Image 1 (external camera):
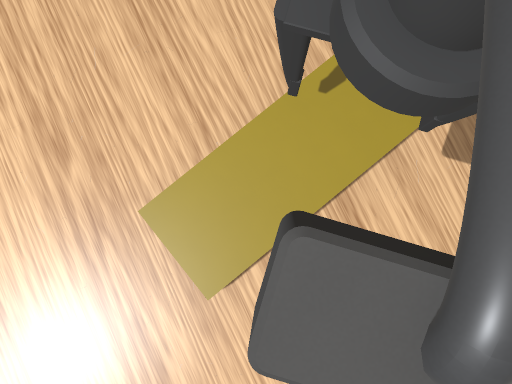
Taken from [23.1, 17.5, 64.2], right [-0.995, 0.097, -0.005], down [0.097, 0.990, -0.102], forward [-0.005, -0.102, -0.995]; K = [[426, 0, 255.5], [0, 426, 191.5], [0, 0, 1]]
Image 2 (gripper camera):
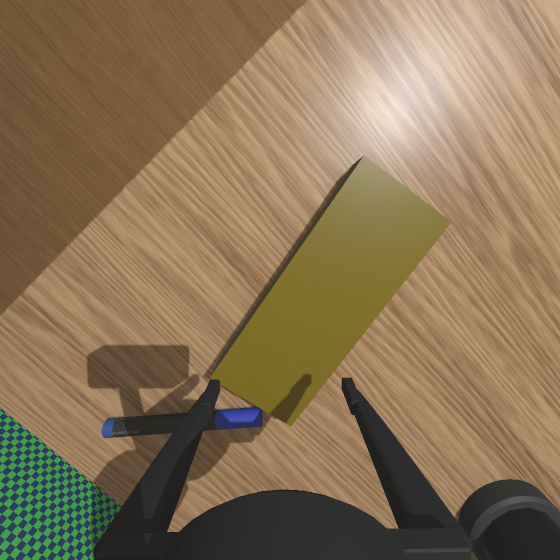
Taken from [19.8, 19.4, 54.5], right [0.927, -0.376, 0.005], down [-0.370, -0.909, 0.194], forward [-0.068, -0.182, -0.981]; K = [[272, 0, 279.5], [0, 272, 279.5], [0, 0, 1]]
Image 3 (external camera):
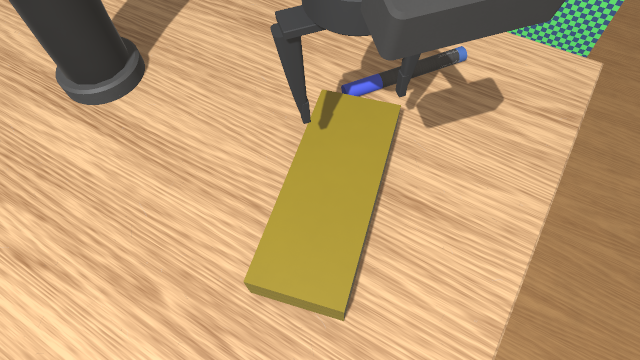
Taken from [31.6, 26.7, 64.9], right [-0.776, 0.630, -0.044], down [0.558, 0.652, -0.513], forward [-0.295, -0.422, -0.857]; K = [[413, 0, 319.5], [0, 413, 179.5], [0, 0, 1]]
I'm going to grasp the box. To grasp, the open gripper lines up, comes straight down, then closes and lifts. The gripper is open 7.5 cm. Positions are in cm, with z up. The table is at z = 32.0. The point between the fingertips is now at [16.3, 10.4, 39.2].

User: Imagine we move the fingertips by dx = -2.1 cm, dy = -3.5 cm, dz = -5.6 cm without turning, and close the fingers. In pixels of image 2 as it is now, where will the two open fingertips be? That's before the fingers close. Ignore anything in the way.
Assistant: [228, 390] and [316, 388]

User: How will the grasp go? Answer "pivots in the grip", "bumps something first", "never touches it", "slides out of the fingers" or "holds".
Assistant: slides out of the fingers

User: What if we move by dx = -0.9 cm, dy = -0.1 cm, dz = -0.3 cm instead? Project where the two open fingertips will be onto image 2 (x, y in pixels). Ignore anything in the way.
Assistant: [208, 388] and [326, 386]

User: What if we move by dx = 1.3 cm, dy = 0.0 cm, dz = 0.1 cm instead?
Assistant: [238, 379] and [361, 377]

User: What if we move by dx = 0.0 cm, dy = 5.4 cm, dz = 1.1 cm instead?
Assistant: [174, 313] and [312, 311]

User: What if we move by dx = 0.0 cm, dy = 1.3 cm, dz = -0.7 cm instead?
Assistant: [214, 361] and [331, 359]

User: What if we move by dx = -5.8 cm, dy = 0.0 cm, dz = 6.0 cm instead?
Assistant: [62, 515] and [242, 512]

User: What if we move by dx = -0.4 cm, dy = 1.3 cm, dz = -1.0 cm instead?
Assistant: [209, 361] and [326, 359]

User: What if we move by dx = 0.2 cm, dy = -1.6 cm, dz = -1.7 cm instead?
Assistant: [237, 389] and [346, 388]
